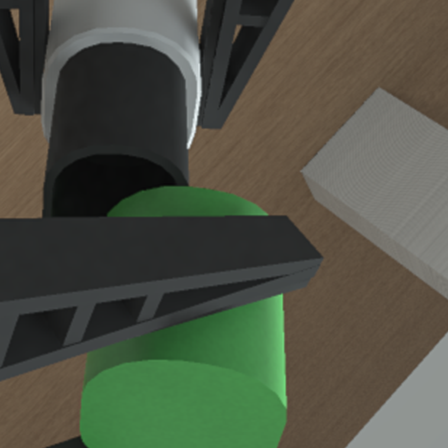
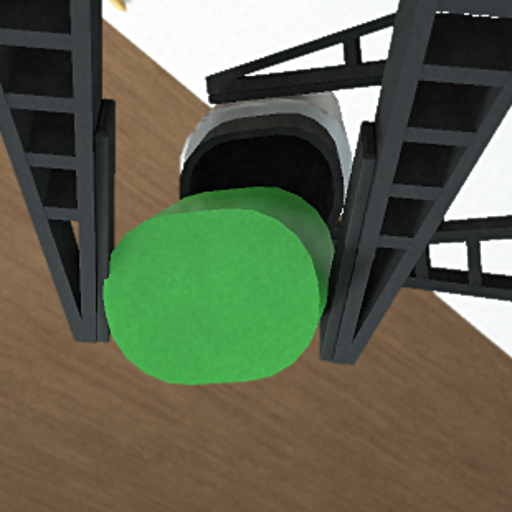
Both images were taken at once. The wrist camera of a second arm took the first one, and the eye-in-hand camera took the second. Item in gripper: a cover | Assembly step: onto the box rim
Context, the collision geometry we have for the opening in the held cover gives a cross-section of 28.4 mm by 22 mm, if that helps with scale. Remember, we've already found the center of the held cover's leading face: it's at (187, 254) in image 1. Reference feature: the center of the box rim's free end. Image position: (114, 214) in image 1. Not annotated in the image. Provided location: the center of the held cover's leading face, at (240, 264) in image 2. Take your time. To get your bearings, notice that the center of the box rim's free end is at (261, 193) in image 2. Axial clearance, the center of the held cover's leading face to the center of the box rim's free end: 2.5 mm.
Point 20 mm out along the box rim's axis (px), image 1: (108, 325)
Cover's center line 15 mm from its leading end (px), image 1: (183, 345)
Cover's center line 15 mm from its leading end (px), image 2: (223, 282)
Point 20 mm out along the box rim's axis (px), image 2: (255, 214)
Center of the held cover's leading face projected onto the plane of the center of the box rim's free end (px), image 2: (240, 261)
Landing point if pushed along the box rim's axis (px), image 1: (187, 242)

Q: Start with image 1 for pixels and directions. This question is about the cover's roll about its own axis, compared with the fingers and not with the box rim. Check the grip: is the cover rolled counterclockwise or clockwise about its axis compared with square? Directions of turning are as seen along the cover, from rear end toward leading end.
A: Counterclockwise

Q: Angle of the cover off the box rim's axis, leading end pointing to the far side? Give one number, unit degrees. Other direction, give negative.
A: -6

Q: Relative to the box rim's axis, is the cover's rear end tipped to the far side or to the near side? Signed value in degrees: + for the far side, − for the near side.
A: 6

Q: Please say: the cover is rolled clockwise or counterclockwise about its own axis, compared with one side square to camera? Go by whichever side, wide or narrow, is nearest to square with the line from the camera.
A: Clockwise

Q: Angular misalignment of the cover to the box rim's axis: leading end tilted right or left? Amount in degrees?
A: 3° right

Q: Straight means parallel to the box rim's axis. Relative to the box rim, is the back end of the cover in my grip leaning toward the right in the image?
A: No

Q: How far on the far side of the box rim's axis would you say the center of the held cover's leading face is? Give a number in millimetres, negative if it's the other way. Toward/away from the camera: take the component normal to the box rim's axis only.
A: 6

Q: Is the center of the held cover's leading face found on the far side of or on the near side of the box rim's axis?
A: Far side

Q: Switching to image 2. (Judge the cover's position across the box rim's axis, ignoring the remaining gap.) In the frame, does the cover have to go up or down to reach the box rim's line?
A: It has to go up in the frame.

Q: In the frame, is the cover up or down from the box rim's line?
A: It's down from the line in the frame.

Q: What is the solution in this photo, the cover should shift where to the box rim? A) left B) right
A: B

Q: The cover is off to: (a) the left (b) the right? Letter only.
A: a

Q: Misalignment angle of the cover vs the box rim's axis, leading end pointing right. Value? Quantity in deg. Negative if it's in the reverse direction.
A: 6

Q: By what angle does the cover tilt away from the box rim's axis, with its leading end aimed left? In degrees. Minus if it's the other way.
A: -6
